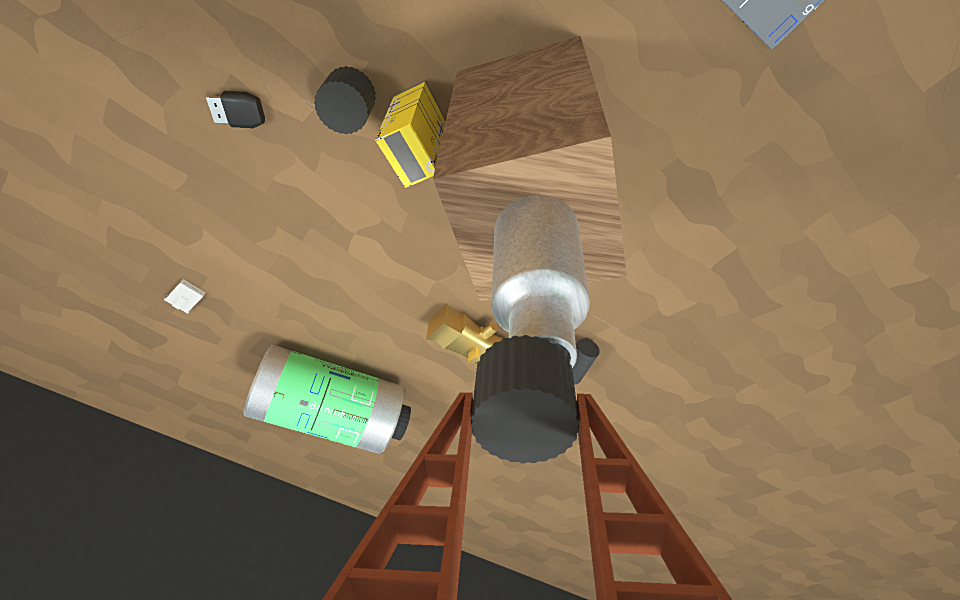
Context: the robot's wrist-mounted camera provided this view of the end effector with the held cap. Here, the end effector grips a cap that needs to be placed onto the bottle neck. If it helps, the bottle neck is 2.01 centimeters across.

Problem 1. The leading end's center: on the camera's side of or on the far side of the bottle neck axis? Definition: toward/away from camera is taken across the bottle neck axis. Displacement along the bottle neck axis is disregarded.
Camera's side
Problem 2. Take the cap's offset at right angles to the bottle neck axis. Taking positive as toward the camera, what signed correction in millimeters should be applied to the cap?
-1.4 mm
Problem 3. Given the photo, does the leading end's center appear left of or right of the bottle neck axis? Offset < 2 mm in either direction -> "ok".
Left
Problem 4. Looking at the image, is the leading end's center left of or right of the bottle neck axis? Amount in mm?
Left, 5.6 mm
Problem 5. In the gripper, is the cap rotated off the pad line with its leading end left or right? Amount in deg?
0°
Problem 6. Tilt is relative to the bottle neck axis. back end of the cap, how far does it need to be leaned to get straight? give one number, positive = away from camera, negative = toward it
+10°
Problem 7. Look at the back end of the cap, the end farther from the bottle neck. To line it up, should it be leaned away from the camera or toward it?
Away
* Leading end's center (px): (523, 372)
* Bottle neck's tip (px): (542, 359)
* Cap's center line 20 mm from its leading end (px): (524, 425)
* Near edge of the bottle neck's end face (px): (542, 337)
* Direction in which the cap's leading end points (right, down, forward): [0.08, -0.56, 0.83]
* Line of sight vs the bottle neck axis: 50°
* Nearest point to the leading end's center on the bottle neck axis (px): (543, 375)
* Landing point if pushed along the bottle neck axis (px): (523, 356)
